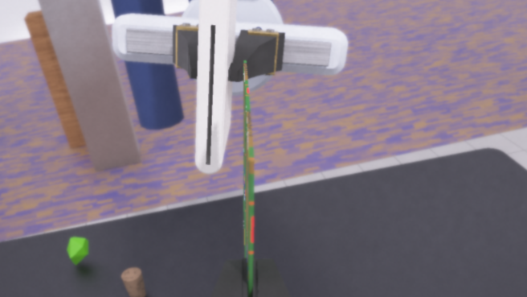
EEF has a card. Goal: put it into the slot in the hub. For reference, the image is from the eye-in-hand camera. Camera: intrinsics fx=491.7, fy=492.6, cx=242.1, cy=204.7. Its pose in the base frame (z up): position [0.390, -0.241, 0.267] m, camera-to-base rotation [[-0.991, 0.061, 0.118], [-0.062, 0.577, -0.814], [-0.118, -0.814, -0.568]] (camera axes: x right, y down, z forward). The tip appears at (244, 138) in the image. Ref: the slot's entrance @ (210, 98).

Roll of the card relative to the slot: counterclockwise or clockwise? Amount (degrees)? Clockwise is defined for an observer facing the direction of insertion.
counterclockwise, 4 deg
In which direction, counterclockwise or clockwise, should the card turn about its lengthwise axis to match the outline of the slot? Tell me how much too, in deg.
clockwise, 4 deg
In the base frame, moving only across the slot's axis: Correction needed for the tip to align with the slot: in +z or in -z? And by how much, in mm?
+z, 9.9 mm
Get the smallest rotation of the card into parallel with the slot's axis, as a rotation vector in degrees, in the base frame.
[4, 1, -2]
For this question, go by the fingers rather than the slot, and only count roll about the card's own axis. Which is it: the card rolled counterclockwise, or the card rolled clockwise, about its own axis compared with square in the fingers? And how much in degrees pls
clockwise, 1 deg
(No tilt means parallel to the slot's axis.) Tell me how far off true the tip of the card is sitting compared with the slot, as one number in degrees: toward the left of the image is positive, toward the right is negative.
2°
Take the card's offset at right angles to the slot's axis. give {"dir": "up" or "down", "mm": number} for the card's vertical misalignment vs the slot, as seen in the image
{"dir": "down", "mm": 8.6}
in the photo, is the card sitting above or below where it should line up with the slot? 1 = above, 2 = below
2
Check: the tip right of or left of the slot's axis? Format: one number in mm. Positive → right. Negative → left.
14.3
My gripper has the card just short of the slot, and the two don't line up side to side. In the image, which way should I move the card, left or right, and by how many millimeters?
Left, 14.3 mm
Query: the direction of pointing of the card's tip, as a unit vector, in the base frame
[0.09, -0.99, -0.13]
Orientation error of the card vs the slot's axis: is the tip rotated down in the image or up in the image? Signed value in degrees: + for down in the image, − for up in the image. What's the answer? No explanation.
-3
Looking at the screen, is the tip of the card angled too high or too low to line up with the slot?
Too high
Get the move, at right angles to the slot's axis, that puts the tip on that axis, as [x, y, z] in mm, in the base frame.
[13.3, -1.3, 9.9]
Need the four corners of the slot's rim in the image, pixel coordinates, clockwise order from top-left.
(210, 25), (215, 26), (210, 163), (205, 163)
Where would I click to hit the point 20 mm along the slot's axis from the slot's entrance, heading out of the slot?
(205, 110)
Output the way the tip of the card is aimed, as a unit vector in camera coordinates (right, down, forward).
[-0.01, -0.46, 0.89]
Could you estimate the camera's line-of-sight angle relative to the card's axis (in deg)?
20 deg
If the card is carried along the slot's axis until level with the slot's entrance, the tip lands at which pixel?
(246, 120)
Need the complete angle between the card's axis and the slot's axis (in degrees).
4 deg
